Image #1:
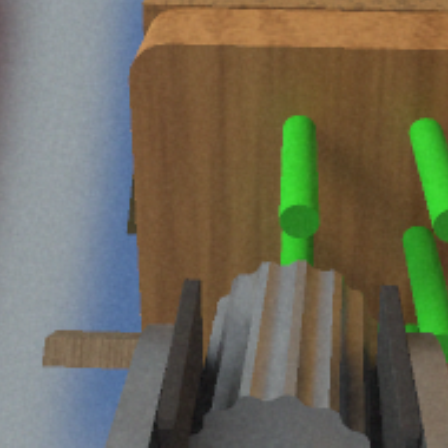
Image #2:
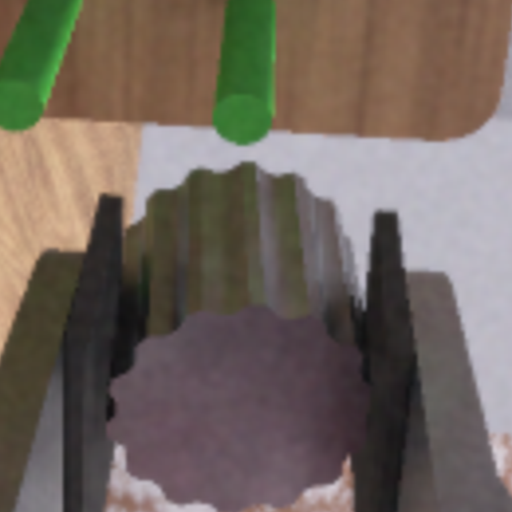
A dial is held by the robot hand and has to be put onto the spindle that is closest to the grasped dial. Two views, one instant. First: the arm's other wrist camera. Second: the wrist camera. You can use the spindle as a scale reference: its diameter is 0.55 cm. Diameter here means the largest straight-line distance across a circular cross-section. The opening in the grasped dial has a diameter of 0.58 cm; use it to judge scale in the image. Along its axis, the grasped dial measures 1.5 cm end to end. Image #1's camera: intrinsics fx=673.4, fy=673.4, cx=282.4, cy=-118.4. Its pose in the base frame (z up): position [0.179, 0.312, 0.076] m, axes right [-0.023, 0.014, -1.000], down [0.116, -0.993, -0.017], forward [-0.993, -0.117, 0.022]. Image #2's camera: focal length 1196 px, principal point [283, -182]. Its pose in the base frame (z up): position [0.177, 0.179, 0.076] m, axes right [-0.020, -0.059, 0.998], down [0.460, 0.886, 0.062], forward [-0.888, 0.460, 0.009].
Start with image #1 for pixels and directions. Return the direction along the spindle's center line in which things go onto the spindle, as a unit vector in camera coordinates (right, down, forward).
[0.03, -0.25, 0.97]
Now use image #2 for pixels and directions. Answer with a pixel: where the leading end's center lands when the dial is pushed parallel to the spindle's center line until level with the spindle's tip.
[245, 130]
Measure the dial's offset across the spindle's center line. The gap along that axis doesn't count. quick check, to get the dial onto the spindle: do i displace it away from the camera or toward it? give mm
toward the camera, 1.1 mm
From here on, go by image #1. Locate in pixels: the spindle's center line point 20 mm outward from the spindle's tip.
[299, 356]
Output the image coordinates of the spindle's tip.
[299, 221]
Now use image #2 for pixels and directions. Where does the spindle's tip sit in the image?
[242, 119]
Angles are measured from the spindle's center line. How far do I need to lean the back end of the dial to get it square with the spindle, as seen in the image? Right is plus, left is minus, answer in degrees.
-4.5°
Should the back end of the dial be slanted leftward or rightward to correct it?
It should be slanted leftward.
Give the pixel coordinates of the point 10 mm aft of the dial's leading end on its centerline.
[240, 356]
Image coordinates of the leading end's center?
[236, 259]
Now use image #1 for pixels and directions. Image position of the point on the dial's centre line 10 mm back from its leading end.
[287, 417]
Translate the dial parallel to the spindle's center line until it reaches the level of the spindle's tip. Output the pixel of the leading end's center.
[296, 214]
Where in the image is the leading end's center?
[296, 327]
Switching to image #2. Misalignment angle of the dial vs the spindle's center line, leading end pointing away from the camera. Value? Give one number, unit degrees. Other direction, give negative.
-0.2
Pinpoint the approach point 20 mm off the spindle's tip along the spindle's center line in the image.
[230, 270]
